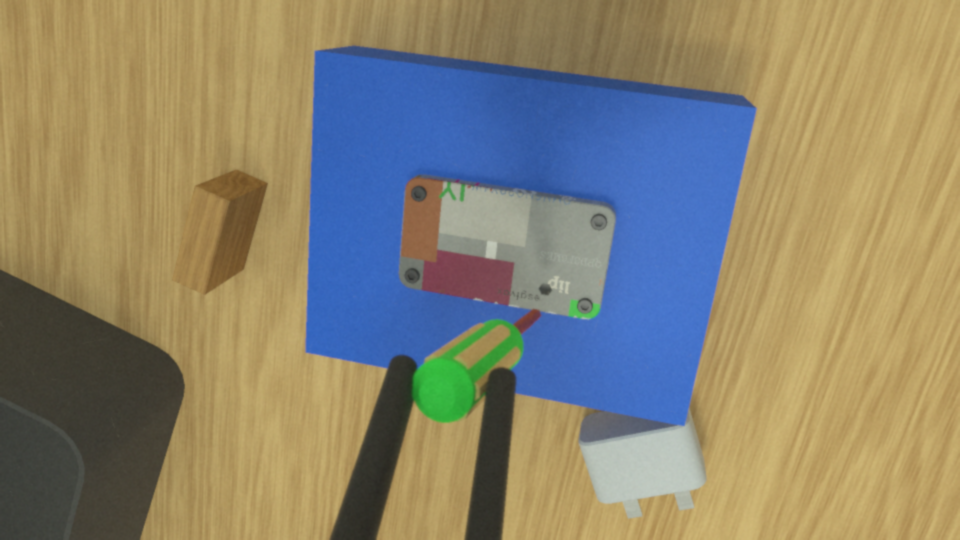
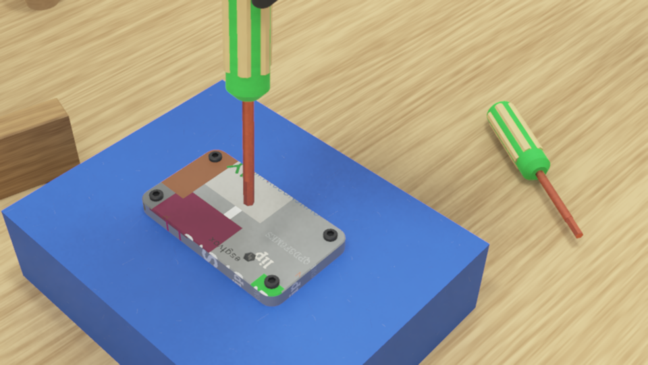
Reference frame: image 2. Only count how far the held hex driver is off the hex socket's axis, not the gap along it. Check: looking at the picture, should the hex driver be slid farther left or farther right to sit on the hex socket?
Farther left
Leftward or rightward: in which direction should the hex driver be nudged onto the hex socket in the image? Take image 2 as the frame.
Leftward
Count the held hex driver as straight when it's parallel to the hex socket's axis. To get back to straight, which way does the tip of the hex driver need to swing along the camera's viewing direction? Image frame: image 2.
Away from the camera
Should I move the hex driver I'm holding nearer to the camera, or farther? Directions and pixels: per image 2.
I should move it nearer.
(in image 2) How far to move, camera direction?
1 mm toward the camera.
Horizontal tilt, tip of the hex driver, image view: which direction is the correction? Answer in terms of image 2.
Right
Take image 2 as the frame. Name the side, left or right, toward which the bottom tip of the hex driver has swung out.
left
